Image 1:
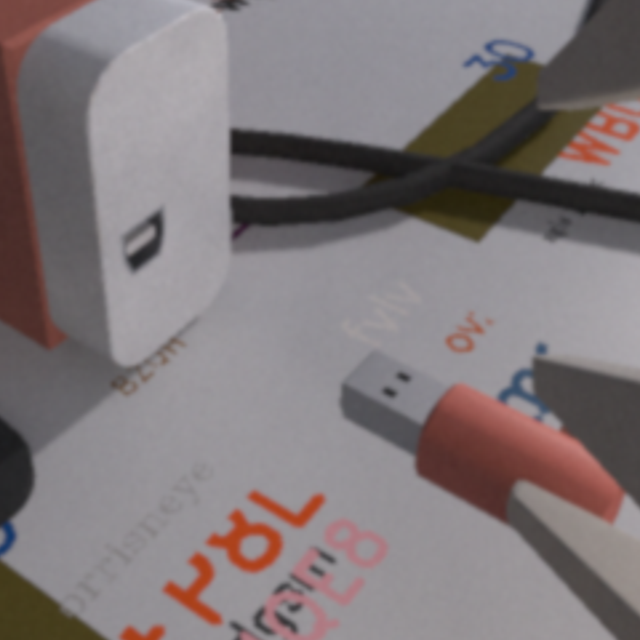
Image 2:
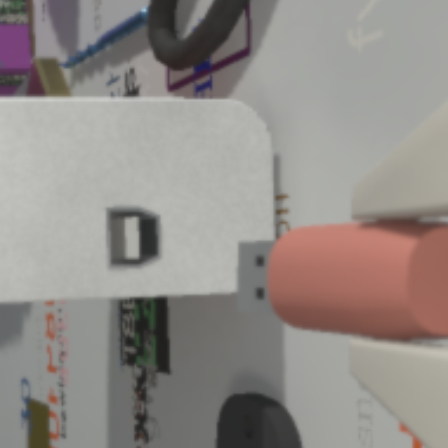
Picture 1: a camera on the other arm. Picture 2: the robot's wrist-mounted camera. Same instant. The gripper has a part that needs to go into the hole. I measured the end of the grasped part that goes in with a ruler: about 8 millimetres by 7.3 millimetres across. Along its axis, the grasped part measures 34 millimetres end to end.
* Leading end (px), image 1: (355, 385)
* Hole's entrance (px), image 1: (144, 242)
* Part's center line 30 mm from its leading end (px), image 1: (573, 499)
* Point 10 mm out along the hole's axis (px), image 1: (194, 267)
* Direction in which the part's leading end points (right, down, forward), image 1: [-0.76, -0.38, 0.53]
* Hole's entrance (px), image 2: (133, 237)
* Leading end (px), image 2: (265, 276)
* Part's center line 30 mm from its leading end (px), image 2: (429, 280)
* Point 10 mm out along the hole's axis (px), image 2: (158, 236)
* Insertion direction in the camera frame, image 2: [-0.23, -0.02, 0.97]
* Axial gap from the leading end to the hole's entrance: 42.1 mm
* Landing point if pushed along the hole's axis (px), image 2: (135, 274)
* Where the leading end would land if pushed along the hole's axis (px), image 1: (120, 261)

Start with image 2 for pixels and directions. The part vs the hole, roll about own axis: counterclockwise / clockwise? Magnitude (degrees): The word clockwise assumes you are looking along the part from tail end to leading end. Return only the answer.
Clockwise, 3 deg

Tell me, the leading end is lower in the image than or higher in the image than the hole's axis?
Lower

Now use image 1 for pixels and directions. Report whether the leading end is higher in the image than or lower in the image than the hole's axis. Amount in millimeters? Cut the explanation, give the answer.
Lower, 4.3 mm

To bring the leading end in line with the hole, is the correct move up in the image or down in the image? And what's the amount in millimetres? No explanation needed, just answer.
Up, 4.3 mm
